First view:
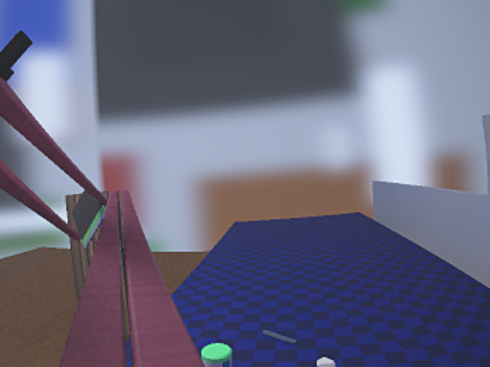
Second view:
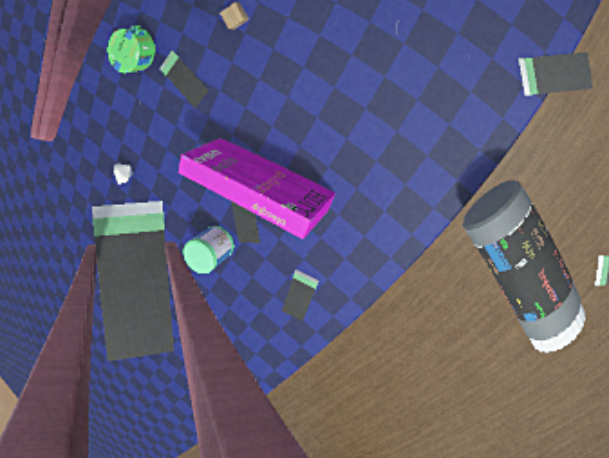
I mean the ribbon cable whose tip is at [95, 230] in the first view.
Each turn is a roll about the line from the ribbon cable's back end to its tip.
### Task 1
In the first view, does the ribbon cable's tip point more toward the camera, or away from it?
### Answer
Toward
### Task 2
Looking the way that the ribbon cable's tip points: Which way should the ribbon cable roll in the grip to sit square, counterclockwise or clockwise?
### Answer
Counterclockwise
